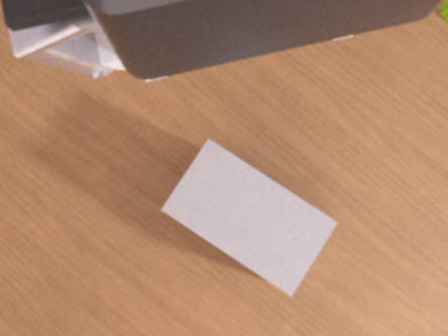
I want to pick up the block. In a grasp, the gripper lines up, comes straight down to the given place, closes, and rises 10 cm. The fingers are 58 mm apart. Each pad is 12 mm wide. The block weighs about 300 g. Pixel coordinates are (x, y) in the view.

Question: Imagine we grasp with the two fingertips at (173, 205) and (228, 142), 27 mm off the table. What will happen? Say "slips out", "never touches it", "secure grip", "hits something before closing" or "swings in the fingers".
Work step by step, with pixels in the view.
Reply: Way in: a finger hits the block at (173, 210).
Answer: hits something before closing
